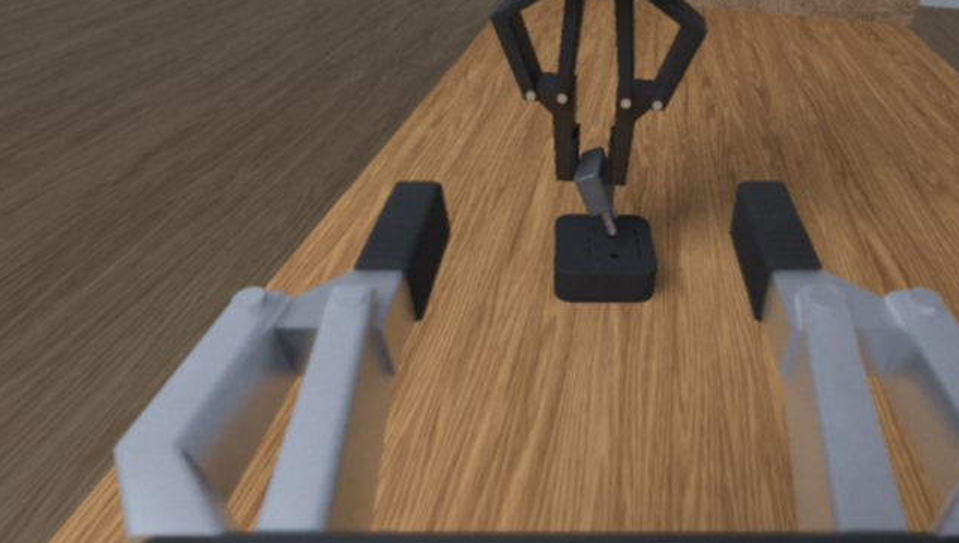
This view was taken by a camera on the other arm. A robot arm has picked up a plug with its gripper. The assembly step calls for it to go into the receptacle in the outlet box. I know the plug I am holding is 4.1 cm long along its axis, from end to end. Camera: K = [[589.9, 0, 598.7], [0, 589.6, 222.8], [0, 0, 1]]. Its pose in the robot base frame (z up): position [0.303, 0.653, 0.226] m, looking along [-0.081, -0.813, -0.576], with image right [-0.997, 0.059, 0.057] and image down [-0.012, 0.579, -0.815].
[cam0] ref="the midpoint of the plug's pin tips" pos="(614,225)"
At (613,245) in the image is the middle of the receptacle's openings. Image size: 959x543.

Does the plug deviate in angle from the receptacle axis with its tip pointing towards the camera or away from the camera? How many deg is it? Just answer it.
Towards, 5 deg
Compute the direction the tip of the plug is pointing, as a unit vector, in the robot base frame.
[-0.39, 0.13, -0.91]
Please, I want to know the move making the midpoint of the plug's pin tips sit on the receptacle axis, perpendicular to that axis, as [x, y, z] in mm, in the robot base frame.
[0.1, 5.6, 0.0]
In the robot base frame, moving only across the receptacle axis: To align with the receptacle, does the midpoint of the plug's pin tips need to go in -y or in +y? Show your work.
Move right ≈ 0.7 mm, along [-0.99, 0.13, 0.00]
Move away from the camera ≈ -5.5 mm, along [-0.13, -0.99, 0.00]
y: 0.7 × 0.13 + -5.5 × -0.99 = 5.5 mm
Answer: +y
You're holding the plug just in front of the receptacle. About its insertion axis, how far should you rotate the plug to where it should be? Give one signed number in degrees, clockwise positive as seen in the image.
-8°
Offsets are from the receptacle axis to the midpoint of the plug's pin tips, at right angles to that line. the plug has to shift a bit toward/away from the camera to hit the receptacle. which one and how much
toward, 5.5 mm
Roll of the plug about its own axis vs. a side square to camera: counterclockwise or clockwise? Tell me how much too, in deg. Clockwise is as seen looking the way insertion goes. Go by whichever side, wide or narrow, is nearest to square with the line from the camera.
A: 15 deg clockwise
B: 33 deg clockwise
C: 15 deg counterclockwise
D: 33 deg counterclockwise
A
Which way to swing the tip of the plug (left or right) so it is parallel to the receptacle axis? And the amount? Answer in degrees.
Left, 24 deg
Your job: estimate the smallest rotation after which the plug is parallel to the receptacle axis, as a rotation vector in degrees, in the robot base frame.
[-8, -23, 0]
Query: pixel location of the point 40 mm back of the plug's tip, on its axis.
(589,164)
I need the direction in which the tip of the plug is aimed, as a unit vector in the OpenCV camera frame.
[0.34, 0.82, 0.45]
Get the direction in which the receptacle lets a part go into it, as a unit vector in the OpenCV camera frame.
[-0.06, 0.82, 0.58]
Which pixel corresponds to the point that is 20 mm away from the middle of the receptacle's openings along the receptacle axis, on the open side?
(616,216)
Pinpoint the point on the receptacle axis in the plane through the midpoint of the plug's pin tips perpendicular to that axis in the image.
(614,230)
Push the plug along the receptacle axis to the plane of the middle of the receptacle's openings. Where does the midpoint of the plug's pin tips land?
(613,239)
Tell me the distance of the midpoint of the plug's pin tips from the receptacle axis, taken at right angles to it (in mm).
5.6 mm
